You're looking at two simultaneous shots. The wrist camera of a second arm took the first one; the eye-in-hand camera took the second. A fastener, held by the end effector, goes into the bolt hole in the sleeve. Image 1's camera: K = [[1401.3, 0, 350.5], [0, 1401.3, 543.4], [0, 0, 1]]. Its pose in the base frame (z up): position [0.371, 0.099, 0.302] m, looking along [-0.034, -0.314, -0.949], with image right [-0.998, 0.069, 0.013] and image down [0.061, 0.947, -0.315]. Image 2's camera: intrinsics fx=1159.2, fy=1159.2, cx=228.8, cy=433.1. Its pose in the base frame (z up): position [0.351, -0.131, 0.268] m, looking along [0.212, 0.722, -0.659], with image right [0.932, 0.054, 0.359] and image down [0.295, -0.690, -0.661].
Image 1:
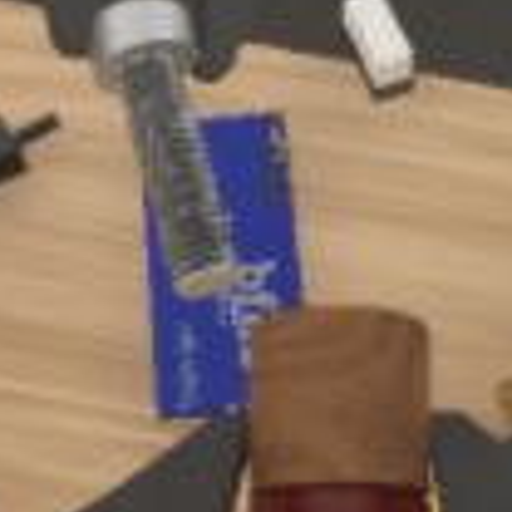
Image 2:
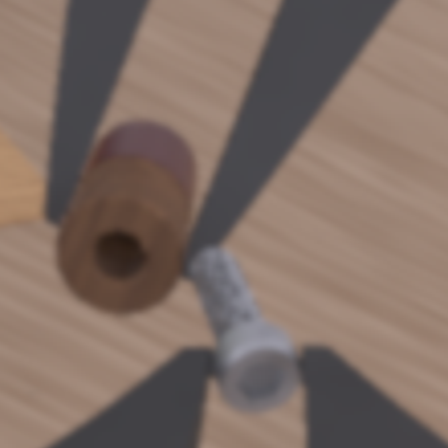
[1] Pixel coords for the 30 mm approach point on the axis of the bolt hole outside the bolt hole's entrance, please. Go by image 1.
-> (337, 82)
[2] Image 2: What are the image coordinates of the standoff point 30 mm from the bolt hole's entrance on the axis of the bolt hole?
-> (94, 341)
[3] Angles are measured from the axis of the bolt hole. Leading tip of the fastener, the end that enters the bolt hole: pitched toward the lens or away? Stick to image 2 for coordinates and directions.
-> Toward the lens
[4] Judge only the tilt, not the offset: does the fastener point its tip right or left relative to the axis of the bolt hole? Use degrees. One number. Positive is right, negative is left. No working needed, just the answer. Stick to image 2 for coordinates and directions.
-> -15
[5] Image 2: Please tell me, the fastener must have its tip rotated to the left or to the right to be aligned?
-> To the right.
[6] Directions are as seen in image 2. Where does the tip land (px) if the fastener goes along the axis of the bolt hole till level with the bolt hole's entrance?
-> (214, 260)
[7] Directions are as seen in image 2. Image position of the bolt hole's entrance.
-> (118, 257)
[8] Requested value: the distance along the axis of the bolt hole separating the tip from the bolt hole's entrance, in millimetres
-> 4 mm
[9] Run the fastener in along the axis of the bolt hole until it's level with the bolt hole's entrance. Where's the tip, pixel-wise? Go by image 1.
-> (208, 316)
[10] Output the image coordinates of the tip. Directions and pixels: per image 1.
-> (208, 285)
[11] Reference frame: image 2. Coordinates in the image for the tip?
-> (213, 269)
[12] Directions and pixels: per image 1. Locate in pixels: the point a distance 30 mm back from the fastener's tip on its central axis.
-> (139, 39)
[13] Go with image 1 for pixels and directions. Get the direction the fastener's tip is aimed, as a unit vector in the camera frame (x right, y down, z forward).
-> [0.28, 0.96, -0.11]
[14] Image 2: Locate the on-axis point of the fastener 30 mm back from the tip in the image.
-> (258, 372)
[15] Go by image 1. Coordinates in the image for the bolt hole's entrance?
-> (338, 329)
